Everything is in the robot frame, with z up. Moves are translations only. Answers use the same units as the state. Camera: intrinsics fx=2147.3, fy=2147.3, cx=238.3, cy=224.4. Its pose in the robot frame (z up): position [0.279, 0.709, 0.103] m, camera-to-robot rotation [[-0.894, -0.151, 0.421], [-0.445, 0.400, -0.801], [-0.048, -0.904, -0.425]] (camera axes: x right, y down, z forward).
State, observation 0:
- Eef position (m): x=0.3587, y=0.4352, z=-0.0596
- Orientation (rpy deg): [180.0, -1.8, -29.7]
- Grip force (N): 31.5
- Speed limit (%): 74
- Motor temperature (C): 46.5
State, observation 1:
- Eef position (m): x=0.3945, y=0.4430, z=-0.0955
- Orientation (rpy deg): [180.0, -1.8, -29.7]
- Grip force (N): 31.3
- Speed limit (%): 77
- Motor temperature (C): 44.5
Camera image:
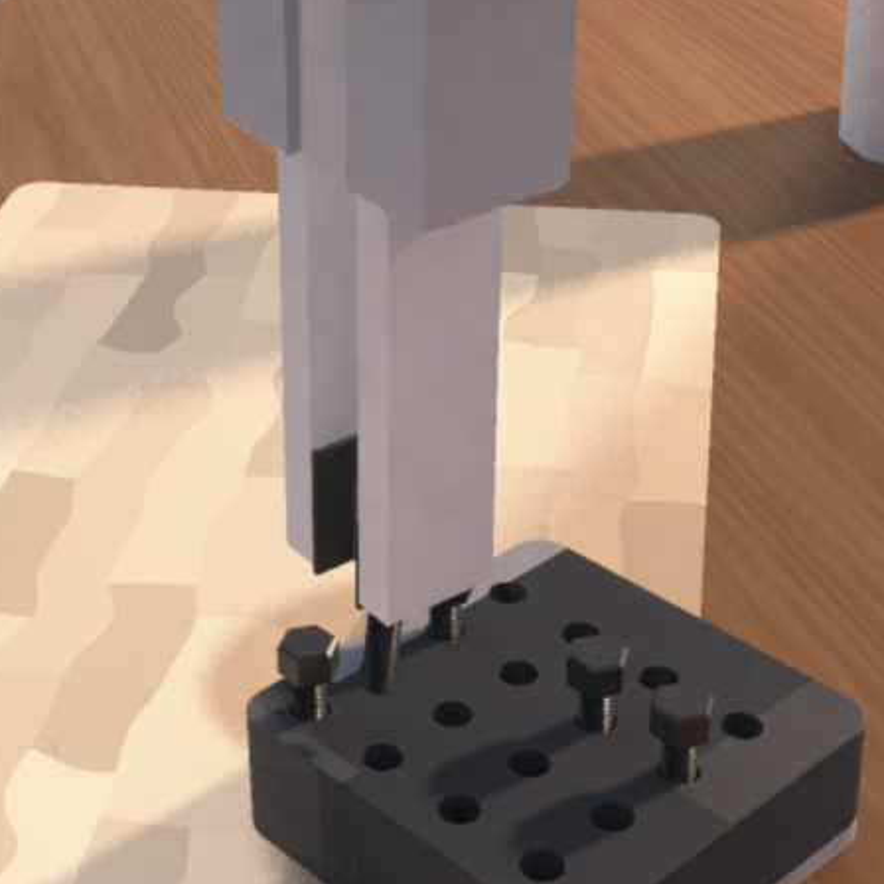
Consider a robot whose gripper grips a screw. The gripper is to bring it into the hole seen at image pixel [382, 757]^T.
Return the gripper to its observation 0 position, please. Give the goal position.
x=0.3587, y=0.4352, z=-0.0596
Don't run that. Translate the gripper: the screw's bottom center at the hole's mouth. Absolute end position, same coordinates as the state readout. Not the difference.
x=0.3900, y=0.4520, z=-0.1030
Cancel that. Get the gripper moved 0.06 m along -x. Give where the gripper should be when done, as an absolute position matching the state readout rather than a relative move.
x=0.3345, y=0.4430, z=-0.0955
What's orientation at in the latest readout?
[180.0, -1.8, -29.7]
